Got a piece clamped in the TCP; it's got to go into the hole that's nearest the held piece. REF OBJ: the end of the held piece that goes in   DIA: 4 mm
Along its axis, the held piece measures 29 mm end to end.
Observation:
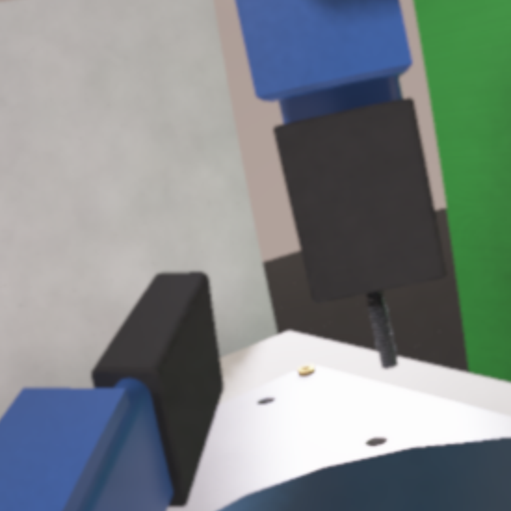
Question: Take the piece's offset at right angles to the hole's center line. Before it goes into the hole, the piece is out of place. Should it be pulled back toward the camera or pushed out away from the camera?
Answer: Pushed out
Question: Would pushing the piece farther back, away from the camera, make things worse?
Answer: No
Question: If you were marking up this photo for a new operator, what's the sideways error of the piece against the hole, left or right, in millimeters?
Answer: Right, 6 mm
